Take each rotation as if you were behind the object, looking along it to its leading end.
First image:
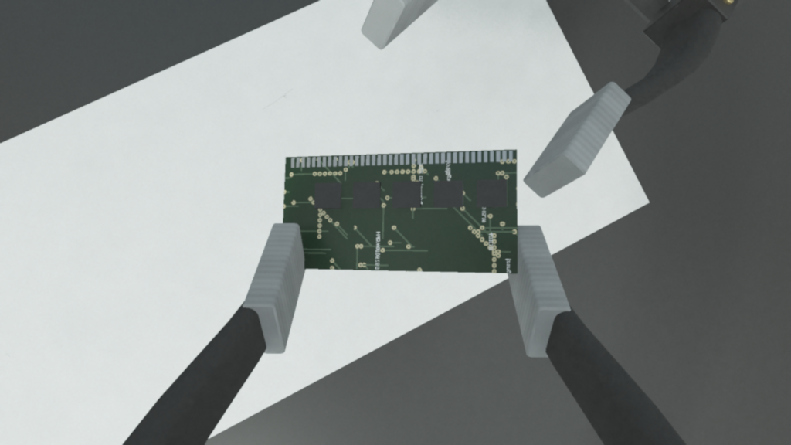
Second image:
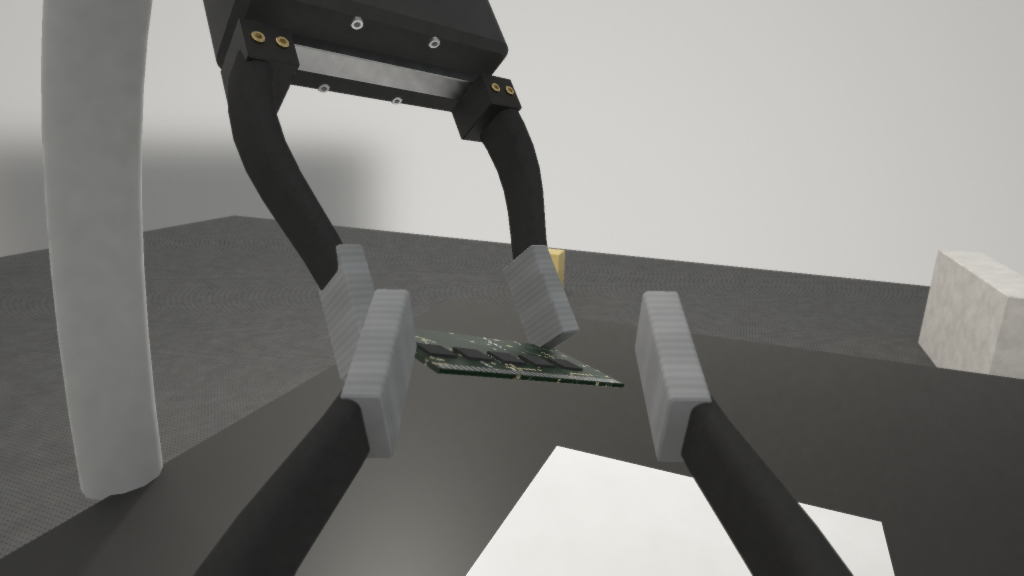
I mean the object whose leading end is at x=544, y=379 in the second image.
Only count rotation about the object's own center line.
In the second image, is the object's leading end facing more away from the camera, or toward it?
Toward
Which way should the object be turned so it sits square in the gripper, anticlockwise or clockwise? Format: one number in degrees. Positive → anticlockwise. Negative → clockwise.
-12
